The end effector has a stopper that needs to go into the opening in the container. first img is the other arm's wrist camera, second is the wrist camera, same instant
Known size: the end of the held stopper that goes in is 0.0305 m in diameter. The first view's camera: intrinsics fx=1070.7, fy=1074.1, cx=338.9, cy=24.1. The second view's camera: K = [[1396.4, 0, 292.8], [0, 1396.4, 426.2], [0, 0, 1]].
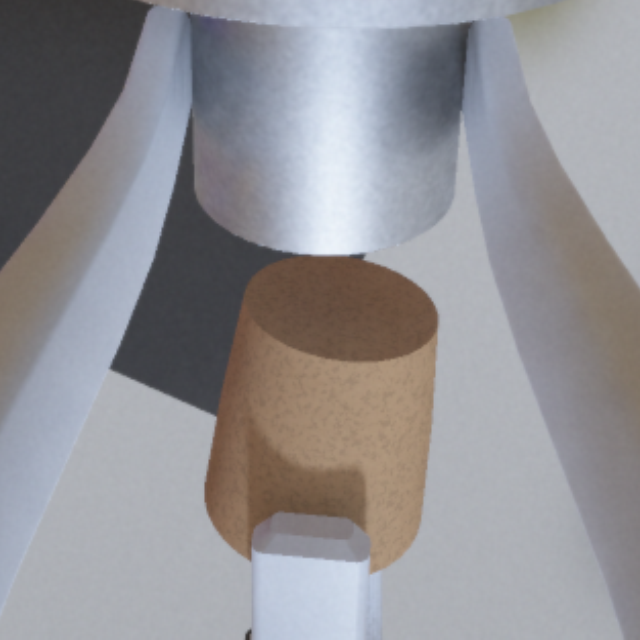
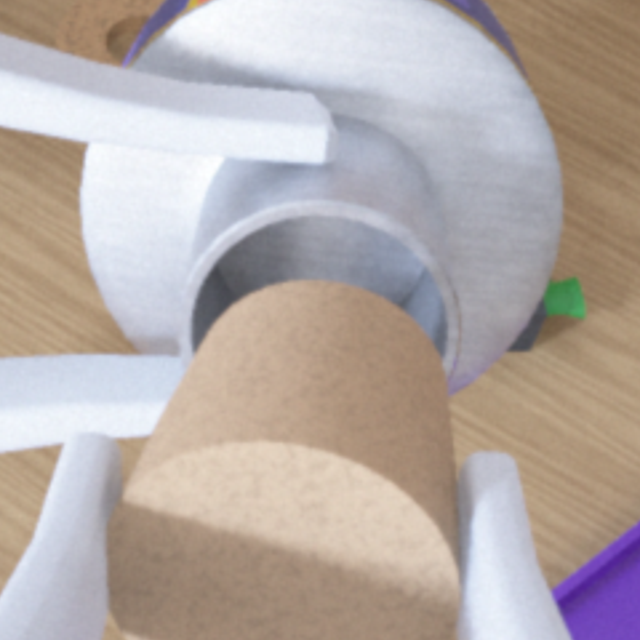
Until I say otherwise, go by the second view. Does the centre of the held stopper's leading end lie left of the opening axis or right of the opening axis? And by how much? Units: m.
0.0003 m right

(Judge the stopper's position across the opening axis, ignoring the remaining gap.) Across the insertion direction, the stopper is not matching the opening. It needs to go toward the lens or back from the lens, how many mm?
Back from the lens, 2.9 mm.

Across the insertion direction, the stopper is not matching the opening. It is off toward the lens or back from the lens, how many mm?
Toward the lens, 2.9 mm.

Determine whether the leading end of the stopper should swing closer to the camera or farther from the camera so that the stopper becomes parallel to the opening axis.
Farther

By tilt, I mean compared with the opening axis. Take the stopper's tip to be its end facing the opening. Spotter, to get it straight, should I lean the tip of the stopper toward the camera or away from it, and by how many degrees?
Away from the camera, 4.9°
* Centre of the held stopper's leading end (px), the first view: (341, 304)
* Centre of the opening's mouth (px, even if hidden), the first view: (324, 182)
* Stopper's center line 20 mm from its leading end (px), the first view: (323, 425)
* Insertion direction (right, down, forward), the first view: [0.03, -0.93, -0.38]
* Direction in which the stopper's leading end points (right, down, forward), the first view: [0.13, -0.95, -0.28]
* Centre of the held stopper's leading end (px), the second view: (320, 392)
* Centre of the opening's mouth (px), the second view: (318, 336)
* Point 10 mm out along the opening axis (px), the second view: (318, 375)
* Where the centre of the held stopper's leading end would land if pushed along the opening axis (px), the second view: (321, 314)
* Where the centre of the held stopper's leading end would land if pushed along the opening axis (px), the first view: (346, 183)
